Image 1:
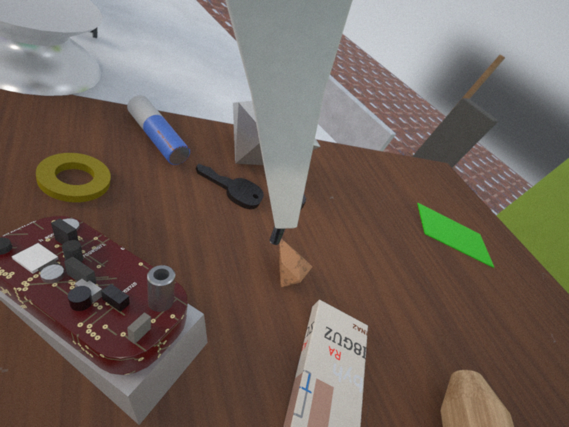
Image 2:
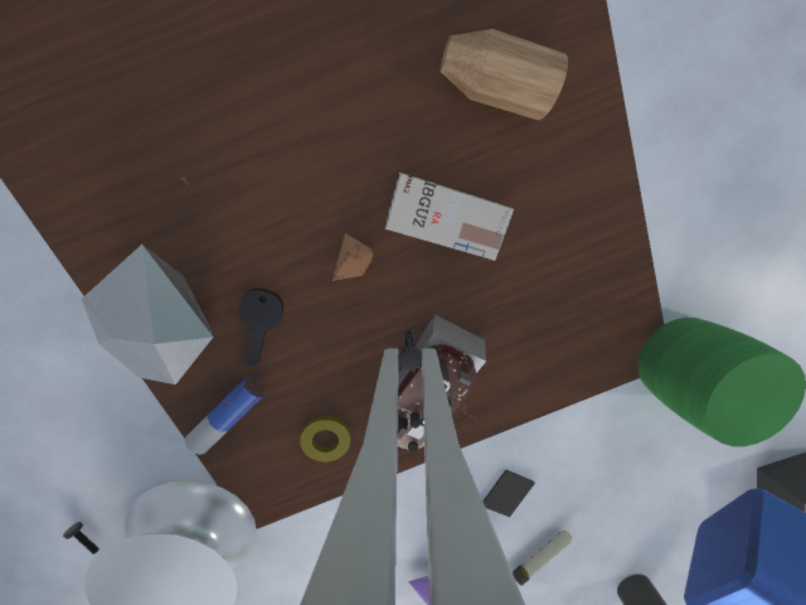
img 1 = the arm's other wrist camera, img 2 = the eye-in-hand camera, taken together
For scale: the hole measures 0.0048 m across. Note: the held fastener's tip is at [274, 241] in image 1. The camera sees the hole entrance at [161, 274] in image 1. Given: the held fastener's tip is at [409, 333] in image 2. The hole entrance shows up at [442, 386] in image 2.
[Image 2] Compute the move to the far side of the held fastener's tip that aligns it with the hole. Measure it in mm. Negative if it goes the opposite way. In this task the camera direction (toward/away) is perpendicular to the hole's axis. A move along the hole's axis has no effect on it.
36.4

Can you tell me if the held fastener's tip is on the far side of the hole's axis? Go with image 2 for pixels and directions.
No

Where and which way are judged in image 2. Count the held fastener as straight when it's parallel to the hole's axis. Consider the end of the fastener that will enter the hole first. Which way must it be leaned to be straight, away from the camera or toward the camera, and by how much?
Toward the camera, 3°
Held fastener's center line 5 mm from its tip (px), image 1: [278, 231]
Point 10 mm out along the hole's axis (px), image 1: [161, 252]
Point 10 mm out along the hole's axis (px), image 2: [443, 400]
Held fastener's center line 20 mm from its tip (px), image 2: [410, 358]
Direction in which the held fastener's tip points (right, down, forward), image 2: [-0.01, -0.42, 0.91]
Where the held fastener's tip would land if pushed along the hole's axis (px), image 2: [409, 326]
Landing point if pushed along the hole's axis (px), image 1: [271, 252]
